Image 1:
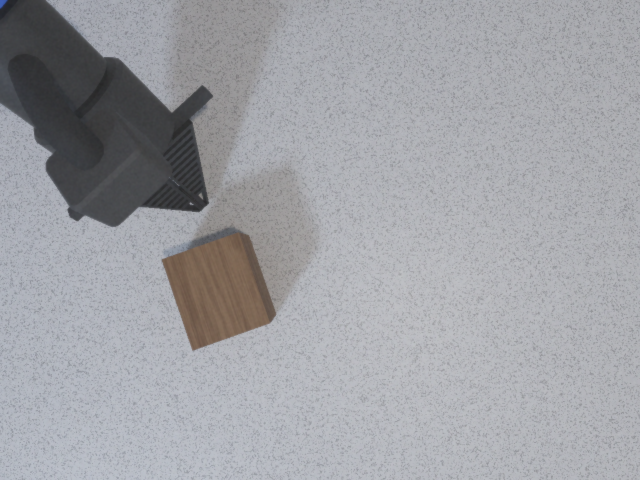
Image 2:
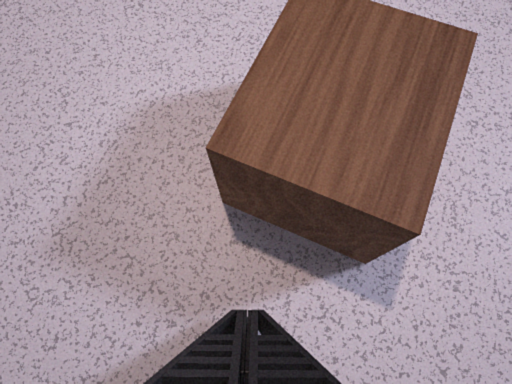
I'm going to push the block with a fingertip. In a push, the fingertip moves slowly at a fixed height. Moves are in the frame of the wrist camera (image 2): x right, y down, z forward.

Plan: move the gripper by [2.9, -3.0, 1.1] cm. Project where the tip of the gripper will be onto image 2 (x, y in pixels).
[340, 209]

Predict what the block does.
It slides, and turns counterclockwise by about 15° (seen from above).
